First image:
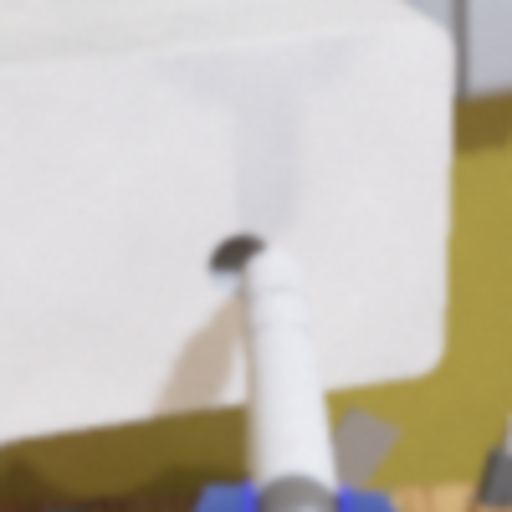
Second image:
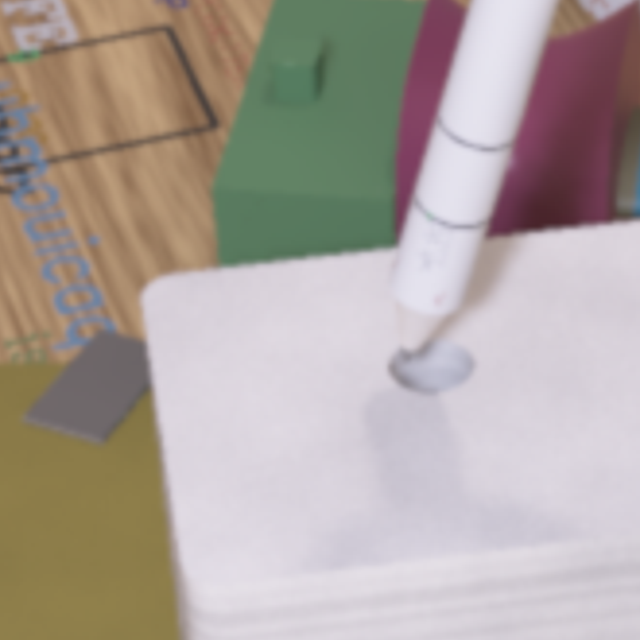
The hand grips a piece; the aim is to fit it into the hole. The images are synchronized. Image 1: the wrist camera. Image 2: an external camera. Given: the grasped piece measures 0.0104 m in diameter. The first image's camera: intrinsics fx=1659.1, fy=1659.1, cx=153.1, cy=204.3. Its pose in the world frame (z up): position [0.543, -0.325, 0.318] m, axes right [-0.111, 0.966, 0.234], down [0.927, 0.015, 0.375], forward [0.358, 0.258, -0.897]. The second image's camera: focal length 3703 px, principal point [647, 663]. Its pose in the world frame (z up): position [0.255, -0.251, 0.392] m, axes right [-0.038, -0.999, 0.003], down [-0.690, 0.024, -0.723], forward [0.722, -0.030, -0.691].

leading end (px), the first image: [270, 252]
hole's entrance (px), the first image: [240, 264]
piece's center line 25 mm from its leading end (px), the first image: [276, 311]
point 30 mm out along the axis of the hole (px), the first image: [294, 343]
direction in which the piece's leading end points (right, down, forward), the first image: [0.03, -0.34, 0.94]
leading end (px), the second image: [404, 360]
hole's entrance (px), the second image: [431, 365]
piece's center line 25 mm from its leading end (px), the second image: [448, 219]
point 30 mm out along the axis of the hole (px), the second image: [423, 188]
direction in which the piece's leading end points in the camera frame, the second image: [-0.27, 0.69, 0.67]
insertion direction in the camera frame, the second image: [0.00, 0.72, 0.69]
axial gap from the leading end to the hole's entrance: 4 mm
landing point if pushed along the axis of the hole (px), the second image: [406, 386]
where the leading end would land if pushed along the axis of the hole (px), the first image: [262, 241]
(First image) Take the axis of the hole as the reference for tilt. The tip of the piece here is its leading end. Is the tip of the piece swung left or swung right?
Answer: It's swung right.
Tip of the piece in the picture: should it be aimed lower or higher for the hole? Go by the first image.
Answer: higher
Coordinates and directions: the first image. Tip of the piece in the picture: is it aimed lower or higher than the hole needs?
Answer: lower
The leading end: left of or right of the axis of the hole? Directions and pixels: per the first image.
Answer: right
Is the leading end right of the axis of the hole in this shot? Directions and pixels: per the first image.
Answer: yes
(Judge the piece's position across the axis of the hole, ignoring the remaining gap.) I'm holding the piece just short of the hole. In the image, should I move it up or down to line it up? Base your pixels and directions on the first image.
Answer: down
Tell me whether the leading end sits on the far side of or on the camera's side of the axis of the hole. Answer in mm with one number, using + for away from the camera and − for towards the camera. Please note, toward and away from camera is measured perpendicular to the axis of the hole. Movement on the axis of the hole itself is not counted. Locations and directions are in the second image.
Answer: -4
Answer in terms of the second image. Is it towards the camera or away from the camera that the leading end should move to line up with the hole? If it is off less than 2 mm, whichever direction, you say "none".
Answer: away
